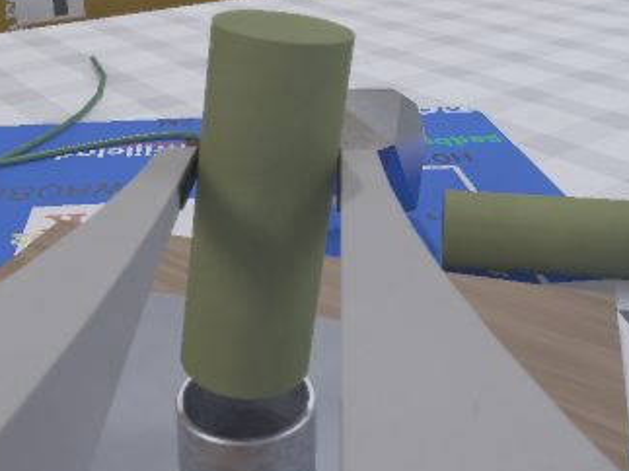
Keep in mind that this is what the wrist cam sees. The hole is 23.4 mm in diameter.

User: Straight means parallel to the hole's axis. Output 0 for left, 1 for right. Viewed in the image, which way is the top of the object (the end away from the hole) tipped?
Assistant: 1
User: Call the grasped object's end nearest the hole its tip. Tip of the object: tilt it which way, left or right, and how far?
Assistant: 7.0° to the right
